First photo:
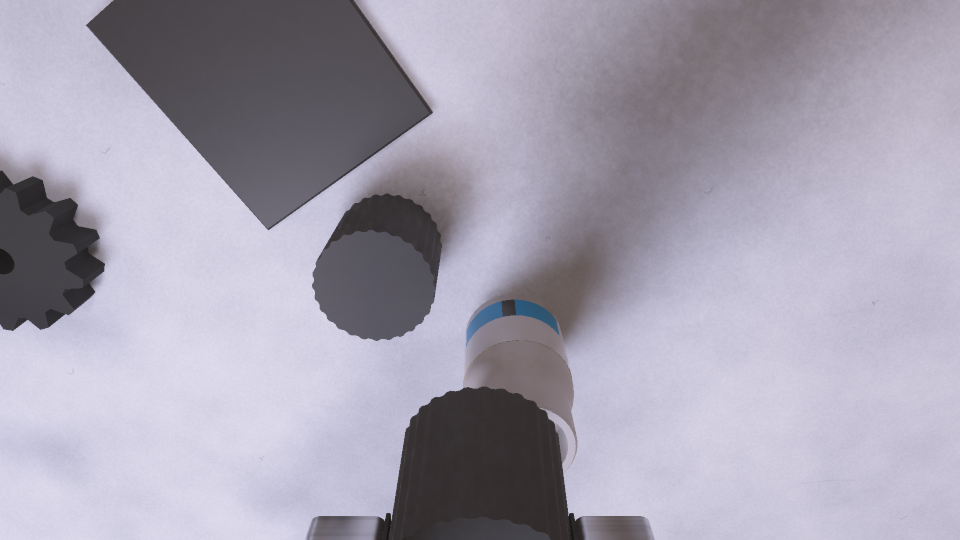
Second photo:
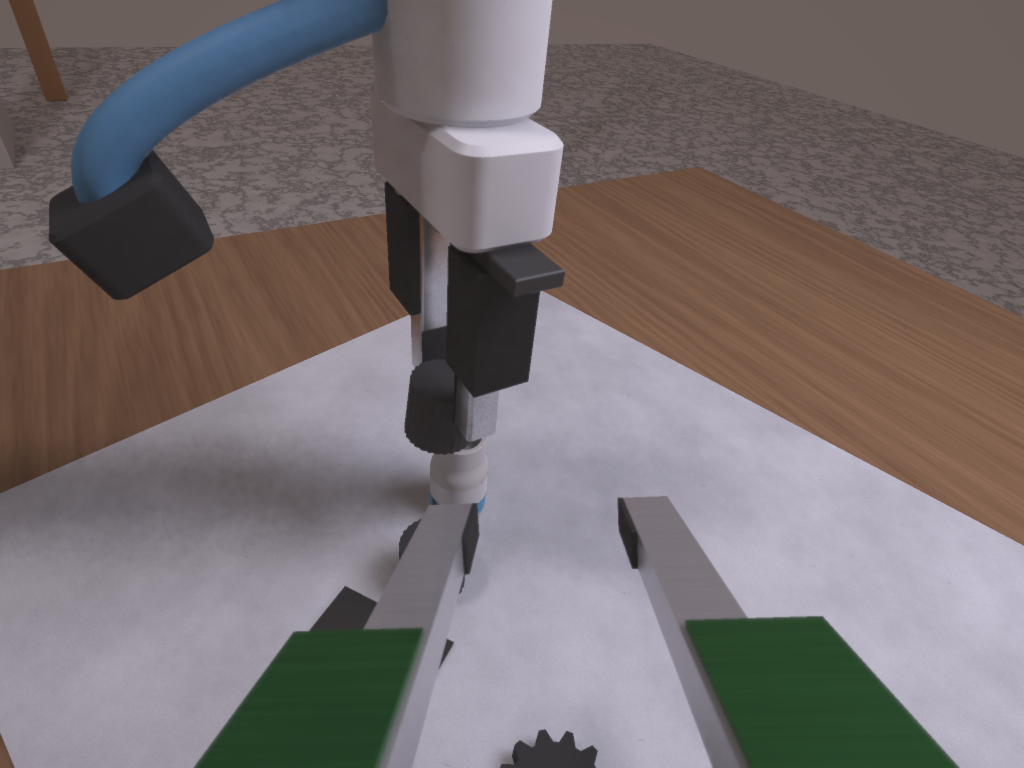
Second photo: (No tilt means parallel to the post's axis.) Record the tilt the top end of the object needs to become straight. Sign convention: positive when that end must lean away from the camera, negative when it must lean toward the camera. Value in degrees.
-2°
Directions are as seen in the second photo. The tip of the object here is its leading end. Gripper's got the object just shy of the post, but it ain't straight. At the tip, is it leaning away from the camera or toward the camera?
Toward
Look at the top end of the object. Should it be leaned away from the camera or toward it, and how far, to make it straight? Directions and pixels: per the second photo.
Toward the camera, 2 degrees
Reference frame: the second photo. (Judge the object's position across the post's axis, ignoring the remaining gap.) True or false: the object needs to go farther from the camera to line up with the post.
True
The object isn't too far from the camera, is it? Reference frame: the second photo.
No, it isn't.
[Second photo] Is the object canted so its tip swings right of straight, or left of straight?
Left
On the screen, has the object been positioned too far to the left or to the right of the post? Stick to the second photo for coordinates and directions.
It has been positioned too far to the left.
